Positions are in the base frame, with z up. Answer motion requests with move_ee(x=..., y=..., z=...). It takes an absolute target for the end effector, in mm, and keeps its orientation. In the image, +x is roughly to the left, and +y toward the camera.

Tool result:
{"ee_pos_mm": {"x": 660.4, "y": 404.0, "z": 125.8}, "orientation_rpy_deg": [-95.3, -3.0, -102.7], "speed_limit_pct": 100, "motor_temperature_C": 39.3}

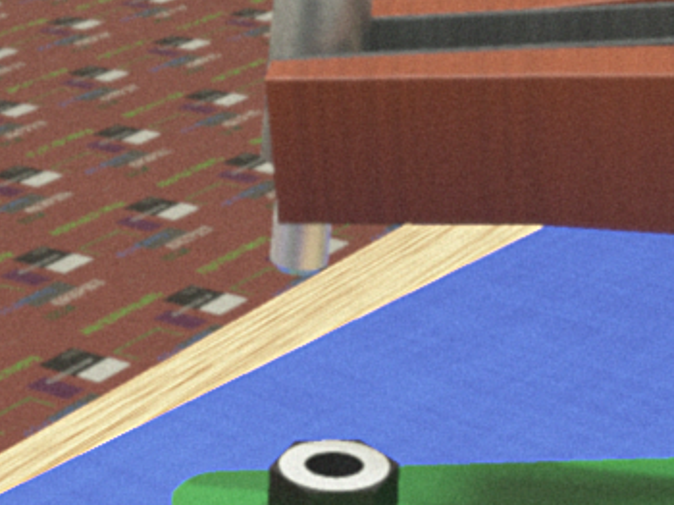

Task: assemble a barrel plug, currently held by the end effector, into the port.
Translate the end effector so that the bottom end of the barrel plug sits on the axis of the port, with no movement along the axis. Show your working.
Now at {"x": 660.4, "y": 404.0, "z": 125.8}
Move by {"x": -3.9, "y": 0.8, "z": 0.0}
x: 660.4 - 3.9 = 656.5
y: 404.0 + 0.8 = 404.8
z: 125.8 + 0.0 = 125.8
=> move_ee(x=656.5, y=404.8, z=125.8)
